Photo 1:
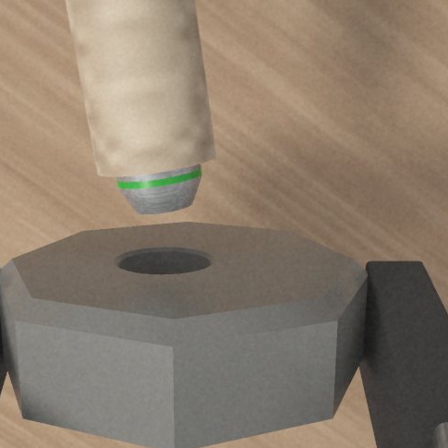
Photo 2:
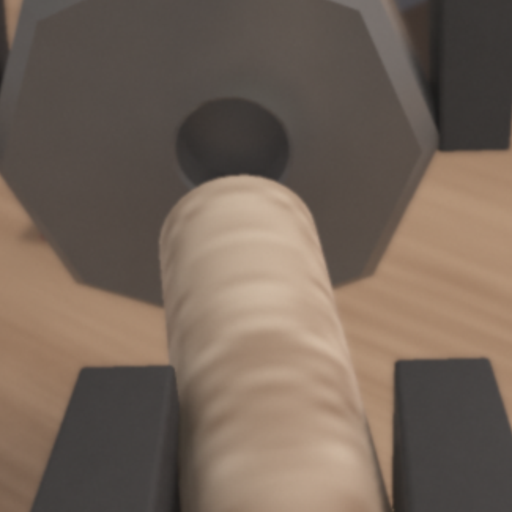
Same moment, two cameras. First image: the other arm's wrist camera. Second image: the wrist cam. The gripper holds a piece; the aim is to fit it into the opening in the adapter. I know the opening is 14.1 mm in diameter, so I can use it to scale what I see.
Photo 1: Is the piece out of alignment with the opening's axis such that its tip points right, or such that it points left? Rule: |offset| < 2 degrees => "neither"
Right

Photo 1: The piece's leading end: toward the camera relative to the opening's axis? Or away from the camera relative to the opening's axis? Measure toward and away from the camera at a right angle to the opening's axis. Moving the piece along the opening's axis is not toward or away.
Away

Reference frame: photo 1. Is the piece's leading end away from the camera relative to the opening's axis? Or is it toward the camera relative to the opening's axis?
Away
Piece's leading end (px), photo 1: (164, 207)
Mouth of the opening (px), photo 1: (164, 259)
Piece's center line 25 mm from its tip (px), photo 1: (137, 40)
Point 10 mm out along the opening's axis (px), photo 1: (163, 194)
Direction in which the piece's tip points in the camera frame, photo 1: [0.14, 0.95, 0.26]
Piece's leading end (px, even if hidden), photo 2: (233, 213)
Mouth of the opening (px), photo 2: (232, 152)
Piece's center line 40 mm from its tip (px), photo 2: (272, 437)
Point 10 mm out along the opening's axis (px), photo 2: (227, 196)
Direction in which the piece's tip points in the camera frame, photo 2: [-0.13, -0.61, 0.78]
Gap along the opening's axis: 7.3 mm
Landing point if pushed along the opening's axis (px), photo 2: (235, 182)
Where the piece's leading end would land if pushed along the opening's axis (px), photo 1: (165, 252)

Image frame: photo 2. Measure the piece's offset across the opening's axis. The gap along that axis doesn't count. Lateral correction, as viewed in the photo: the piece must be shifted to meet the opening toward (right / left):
Left

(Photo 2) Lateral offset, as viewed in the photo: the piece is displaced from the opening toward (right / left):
Right
